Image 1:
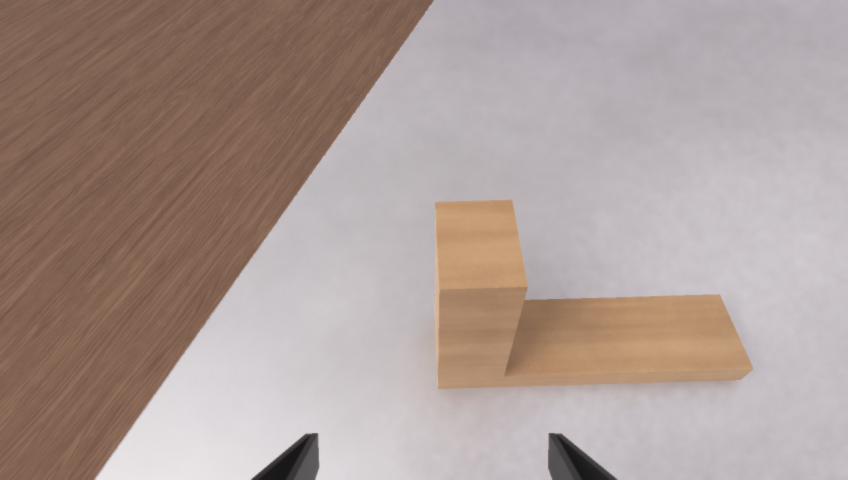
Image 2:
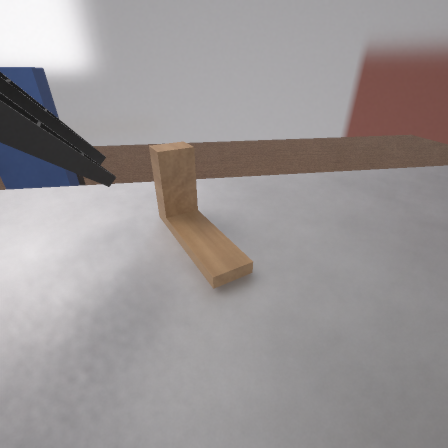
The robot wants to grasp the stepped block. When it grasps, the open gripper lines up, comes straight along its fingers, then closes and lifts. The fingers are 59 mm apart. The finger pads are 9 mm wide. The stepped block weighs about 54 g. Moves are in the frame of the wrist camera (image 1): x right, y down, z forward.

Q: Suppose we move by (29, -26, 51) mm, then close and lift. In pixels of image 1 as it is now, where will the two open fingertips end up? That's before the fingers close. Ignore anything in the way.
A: (429, 317) and (594, 317)

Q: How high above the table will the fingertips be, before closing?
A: 31 mm

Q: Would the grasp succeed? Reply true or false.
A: true

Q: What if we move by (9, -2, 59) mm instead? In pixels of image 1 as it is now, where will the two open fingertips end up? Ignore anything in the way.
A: (374, 380) and (532, 379)

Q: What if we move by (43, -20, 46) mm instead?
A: (470, 337) and (639, 337)

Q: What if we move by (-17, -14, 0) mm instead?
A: (253, 395) and (482, 395)
